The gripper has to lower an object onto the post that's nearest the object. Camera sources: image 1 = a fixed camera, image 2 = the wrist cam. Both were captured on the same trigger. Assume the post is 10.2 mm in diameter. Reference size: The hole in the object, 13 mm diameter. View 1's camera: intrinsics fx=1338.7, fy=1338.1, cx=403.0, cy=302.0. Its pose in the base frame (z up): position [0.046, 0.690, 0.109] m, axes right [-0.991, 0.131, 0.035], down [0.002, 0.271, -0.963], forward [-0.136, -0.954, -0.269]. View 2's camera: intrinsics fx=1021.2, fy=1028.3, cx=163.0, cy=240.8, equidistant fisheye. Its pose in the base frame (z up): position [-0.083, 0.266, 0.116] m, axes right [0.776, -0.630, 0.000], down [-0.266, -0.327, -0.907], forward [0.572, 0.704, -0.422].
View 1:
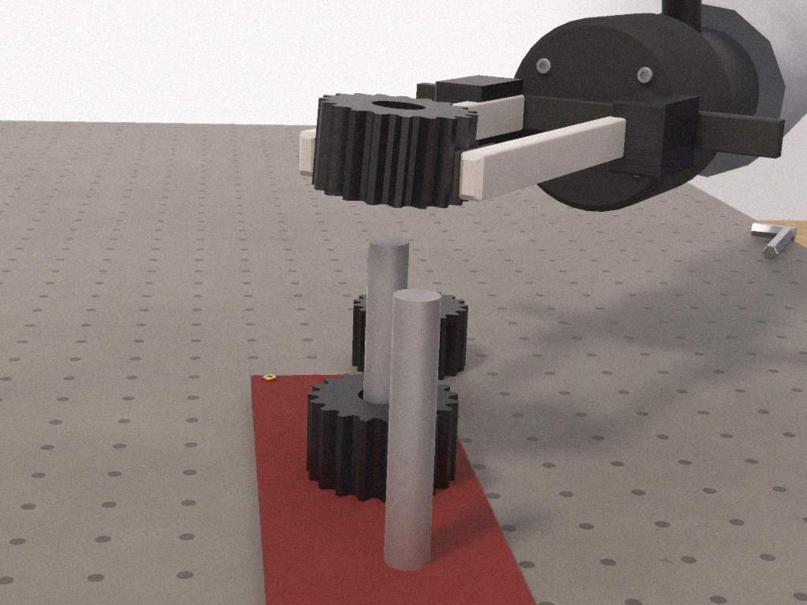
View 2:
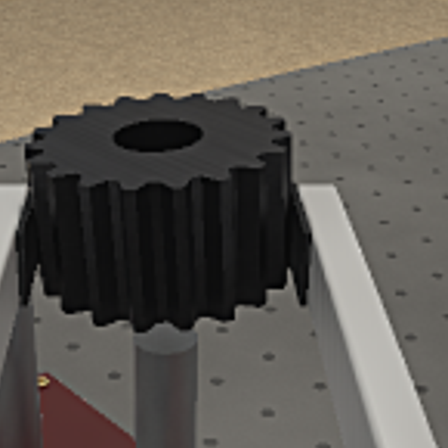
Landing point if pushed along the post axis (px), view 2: (165, 337)
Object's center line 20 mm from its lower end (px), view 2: (158, 141)
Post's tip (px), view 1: (388, 241)
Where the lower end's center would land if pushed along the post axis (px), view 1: (388, 241)
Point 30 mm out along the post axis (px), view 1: (392, 118)
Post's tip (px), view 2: (165, 337)
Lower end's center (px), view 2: (165, 265)
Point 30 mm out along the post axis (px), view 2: (165, 155)
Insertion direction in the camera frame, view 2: [0.00, 0.91, 0.42]
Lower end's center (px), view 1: (390, 191)
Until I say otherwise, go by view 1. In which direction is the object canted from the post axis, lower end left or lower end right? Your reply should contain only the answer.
Left
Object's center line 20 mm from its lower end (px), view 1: (398, 109)
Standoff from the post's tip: 12.4 mm
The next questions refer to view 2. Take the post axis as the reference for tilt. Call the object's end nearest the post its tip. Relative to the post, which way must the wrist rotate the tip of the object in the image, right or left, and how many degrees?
Left, 3 degrees
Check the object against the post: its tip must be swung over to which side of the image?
Left
